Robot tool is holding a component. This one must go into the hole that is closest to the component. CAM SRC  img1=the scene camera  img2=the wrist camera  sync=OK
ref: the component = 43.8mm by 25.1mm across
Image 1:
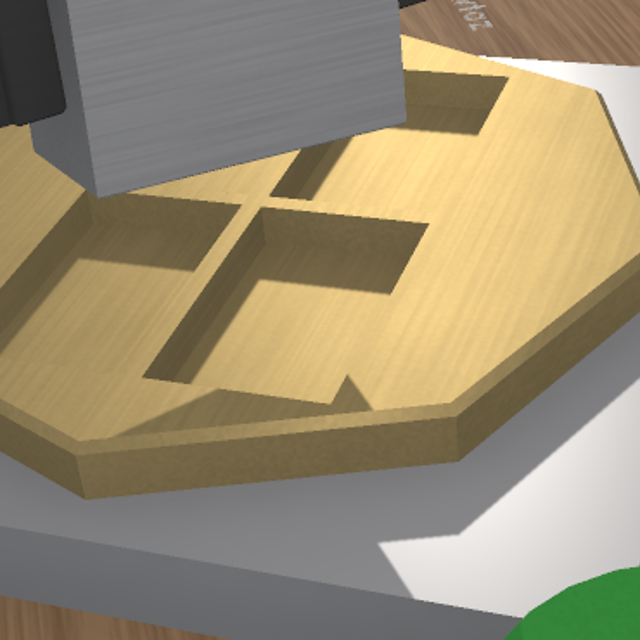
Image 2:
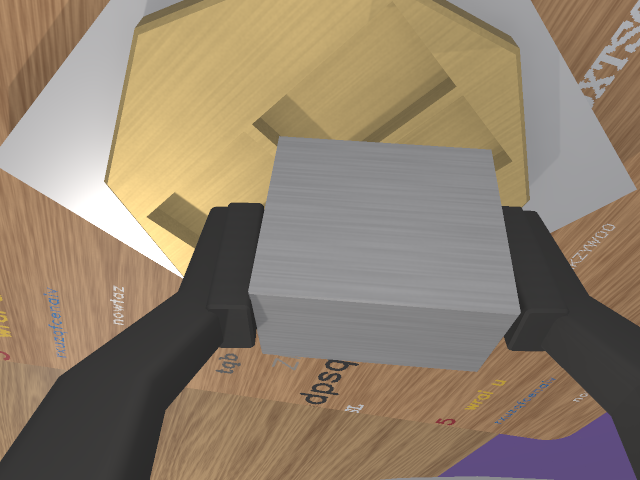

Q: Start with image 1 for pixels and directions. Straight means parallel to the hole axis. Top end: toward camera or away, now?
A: away
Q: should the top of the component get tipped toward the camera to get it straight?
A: yes
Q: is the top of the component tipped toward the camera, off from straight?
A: no
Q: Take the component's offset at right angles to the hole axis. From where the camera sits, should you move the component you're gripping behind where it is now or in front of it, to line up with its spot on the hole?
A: In front
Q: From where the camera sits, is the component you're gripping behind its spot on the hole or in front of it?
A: Behind
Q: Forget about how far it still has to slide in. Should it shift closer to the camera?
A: Yes
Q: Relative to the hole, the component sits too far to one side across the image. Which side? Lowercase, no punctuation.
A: left
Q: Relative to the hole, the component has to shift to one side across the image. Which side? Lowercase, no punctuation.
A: right
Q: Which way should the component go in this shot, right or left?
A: It should go right.
